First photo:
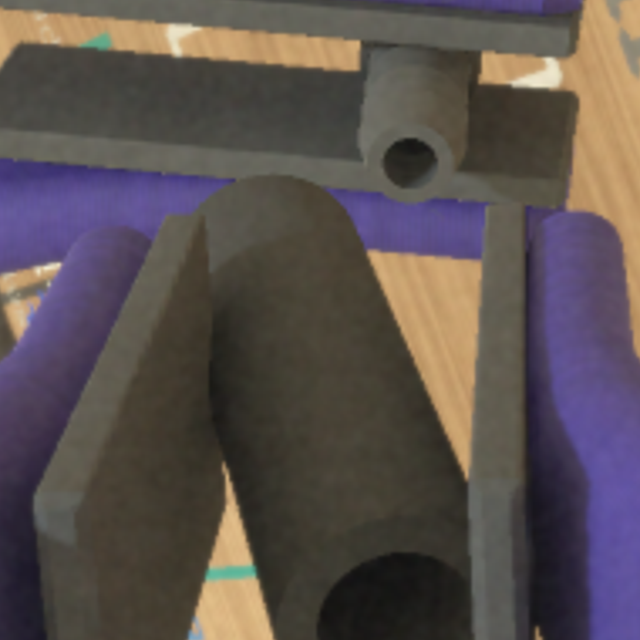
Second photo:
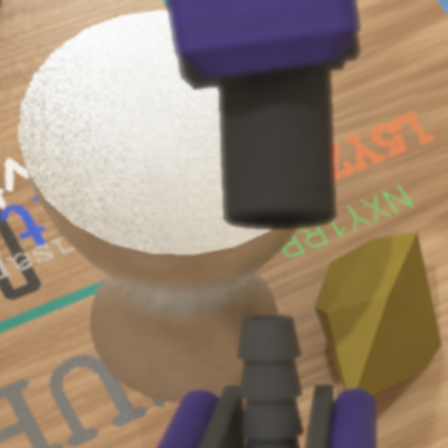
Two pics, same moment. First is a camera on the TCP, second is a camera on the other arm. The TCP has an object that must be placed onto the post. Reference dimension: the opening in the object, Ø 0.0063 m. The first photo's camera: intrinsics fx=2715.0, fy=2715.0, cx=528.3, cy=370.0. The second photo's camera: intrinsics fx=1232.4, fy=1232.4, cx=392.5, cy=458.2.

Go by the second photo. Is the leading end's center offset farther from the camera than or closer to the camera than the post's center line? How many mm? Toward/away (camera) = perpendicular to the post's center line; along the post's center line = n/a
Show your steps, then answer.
The second photo: leading end at (280, 221), post at (267, 318)
The first photo: leading end at (267, 259), post at (410, 163)
Let g be the gap along the axis, d the offset away from the second photo's camera, and s the offset to the right in the second photo
s ≈ 1.4 mm
In the second photo it looks 8.1 mm out along the axis: 0.99 g + 0.14 d = 8.1
In the first photo it looks -6.7 mm across the axis (right is positive): 0.99 d + 0.12 s = -6.7
Solving: g = 9.2 mm, d = -6.9 mm
So: 6.9 mm closer
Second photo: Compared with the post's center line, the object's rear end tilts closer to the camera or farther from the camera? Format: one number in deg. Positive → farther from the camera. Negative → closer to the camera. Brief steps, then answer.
If it were straight, the object would be seen about 86° from end-on
It's seen about 99° from end-on
Its rear end leans 99 - 86 = 13° farther from the camera, so its leading end points closer to the camera
So: +13
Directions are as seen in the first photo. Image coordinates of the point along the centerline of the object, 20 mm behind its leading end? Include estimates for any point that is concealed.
(330, 438)
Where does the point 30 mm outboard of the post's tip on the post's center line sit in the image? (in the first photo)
(385, 423)
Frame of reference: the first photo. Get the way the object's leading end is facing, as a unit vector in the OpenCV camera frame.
[-0.22, -0.43, 0.87]
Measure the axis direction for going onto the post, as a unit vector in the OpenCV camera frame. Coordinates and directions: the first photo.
[0.00, -0.45, 0.90]
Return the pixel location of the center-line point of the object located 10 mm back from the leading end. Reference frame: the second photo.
(275, 102)
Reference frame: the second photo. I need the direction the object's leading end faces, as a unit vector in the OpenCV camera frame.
[0.03, 1.00, 0.03]
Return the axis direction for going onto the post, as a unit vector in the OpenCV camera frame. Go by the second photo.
[0.01, 0.97, 0.25]
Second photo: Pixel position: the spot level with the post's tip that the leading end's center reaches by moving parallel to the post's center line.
(283, 329)
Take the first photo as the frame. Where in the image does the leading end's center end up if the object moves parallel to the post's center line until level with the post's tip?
(281, 189)
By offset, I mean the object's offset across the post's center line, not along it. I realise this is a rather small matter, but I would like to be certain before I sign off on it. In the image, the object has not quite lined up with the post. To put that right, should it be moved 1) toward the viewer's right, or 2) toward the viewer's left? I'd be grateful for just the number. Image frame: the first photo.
1
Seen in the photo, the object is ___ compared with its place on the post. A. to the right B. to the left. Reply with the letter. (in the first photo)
B
